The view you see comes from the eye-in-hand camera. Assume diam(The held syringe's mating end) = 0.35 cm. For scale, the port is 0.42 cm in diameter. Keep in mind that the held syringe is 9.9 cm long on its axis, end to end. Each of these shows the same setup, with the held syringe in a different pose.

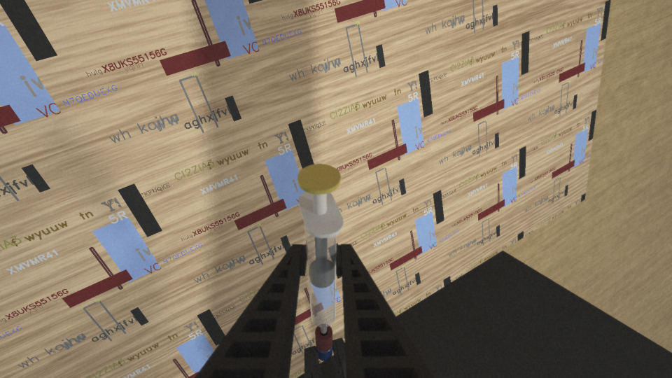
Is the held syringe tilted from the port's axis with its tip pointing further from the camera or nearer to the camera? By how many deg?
0 degrees

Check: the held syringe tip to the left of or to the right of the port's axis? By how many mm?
0.0 mm

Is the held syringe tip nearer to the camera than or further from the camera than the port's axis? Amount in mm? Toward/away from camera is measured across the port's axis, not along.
0.0 mm

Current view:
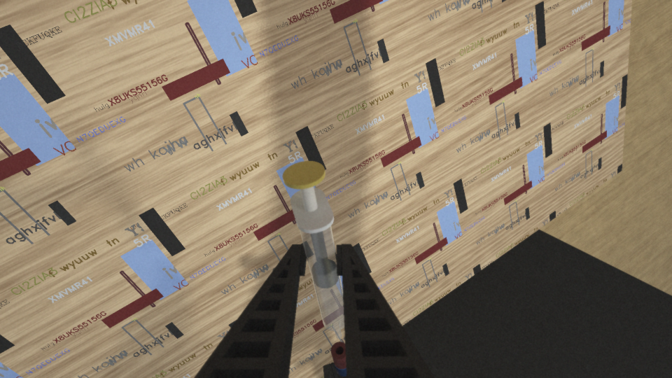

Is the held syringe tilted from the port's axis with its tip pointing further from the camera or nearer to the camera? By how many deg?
Nearer, 5 degrees

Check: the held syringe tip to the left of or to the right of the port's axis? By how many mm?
Right, 1.4 mm

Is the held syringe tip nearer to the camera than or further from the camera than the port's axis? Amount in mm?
Further, 2.8 mm

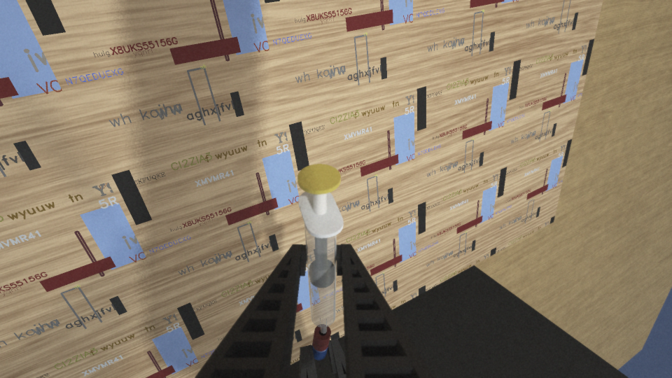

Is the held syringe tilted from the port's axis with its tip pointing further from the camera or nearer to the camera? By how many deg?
Further, 1 degree

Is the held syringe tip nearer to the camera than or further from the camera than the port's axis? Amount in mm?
Nearer, 2.9 mm
